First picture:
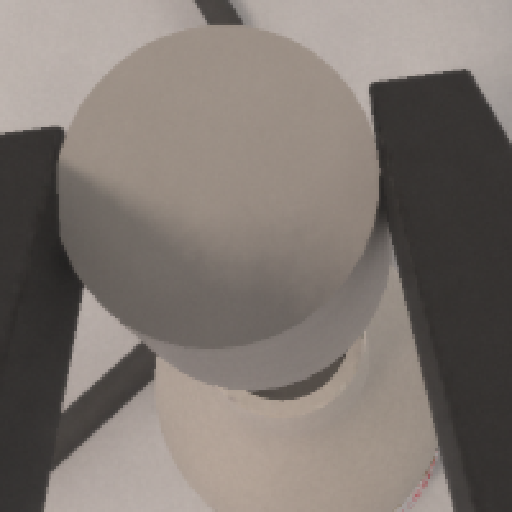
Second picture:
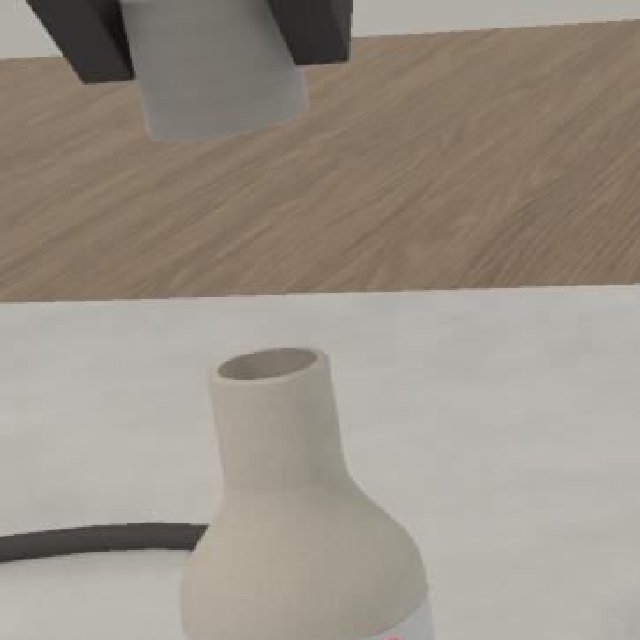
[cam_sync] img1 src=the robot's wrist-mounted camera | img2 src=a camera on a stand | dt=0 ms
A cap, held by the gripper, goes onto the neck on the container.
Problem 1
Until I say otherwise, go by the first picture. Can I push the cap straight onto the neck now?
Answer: Not yet. Swing the cap's tail end 2.5° right, pivoting on its bottom. Then push it straight on.

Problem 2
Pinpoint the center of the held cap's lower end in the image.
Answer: (251, 242)

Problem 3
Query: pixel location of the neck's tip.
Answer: (280, 325)

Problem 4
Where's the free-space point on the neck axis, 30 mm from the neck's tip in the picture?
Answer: (255, 257)

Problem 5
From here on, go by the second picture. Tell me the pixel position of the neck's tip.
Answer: (267, 363)

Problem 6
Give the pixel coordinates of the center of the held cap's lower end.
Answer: (229, 122)

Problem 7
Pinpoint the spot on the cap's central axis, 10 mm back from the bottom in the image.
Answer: (215, 51)

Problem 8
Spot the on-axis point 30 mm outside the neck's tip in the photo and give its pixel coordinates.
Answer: (235, 159)

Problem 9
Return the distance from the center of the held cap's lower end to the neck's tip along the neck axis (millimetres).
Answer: 35.2

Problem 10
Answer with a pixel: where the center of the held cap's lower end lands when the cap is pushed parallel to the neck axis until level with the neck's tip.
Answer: (267, 363)

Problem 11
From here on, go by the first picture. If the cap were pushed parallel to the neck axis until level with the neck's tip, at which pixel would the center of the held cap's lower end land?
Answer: (281, 325)
